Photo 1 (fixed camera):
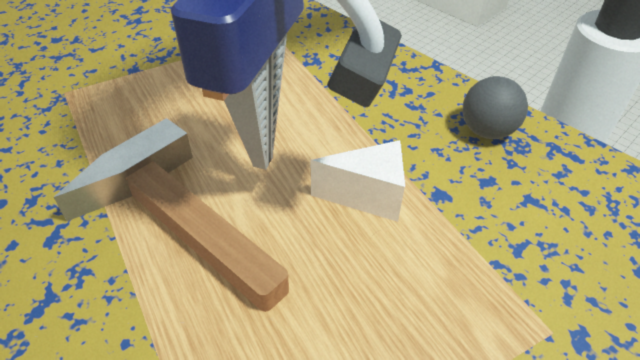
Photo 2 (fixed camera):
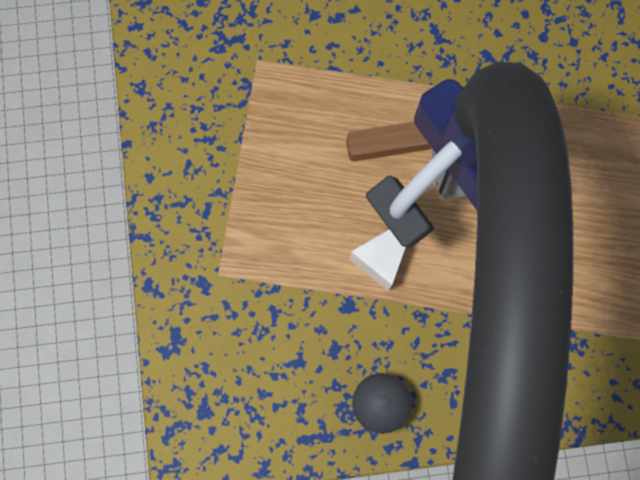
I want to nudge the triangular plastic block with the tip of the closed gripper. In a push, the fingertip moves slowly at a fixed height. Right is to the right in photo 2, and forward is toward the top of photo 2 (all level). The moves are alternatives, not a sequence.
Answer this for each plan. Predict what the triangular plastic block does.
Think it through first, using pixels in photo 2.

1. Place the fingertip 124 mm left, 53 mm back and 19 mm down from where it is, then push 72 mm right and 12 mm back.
Center of mass: (385, 254)
Path: (318, 246) to (390, 259)
Looking along the push, its line passes 2 mm right of the center of mass.
The fingertip meets that side 50° from head-on, so it slides along it, and the force ends up right of the center of mass.
That turns it counterclockwise.
Answer: It slides, and turns counterclockwise by about 55° (seen from above).

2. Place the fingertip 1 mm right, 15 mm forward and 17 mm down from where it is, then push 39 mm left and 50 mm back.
Center of mass: (385, 254)
Path: (441, 181) to (404, 229)
The line of the push goes through the center of mass.
That leaves almost no lever to turn it.
Answer: It slides along with almost no turn.
